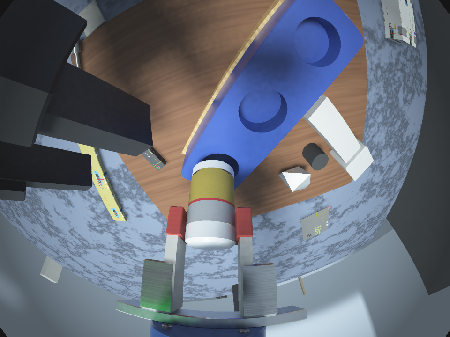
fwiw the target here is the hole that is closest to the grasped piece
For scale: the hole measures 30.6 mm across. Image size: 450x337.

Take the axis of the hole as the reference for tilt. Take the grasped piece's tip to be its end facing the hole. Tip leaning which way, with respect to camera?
Toward the camera.
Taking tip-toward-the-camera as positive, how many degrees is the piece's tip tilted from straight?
9 degrees
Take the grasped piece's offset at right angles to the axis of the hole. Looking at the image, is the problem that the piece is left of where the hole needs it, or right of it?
It's left of it.
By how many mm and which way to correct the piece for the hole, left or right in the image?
4.0 mm right
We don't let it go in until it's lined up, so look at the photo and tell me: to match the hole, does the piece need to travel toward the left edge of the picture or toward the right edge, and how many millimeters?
Toward the right edge, 4.0 mm
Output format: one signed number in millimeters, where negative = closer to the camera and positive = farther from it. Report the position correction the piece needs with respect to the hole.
2.8
